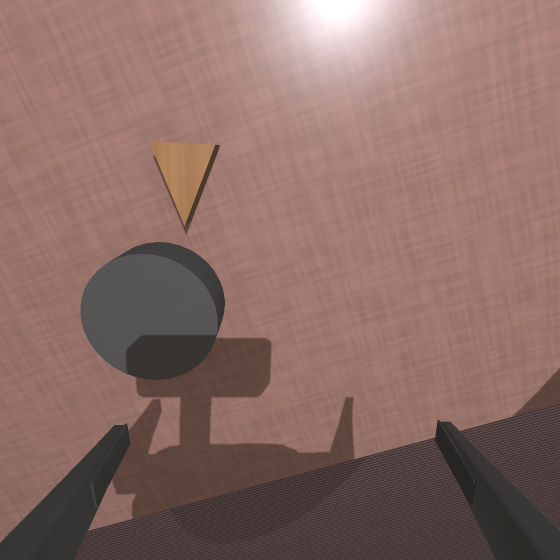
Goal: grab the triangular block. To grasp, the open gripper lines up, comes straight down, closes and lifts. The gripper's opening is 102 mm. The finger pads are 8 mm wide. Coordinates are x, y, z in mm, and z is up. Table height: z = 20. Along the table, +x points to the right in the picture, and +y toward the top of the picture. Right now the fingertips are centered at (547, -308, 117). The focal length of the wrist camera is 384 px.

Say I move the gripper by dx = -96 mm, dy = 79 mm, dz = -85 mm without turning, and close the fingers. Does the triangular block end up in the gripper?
No
